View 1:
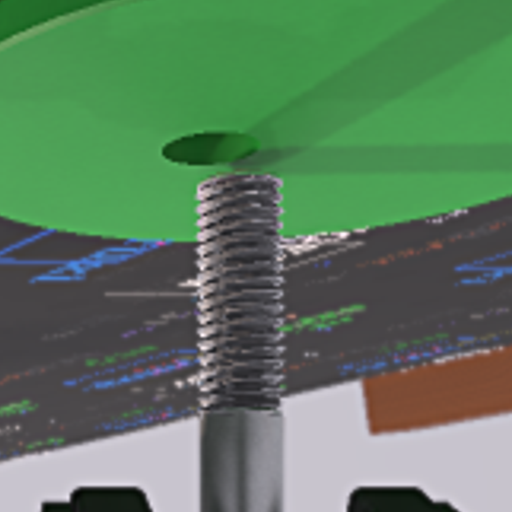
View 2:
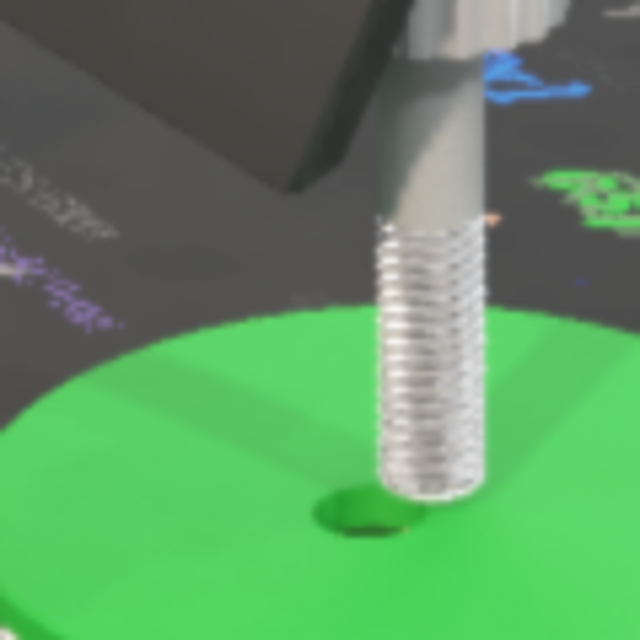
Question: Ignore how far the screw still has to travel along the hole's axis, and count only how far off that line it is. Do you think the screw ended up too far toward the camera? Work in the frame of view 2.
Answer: No
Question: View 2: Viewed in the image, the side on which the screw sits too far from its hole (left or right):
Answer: Right
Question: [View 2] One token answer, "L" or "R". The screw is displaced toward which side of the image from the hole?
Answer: R
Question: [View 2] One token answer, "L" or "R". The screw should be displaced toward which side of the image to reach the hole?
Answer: L
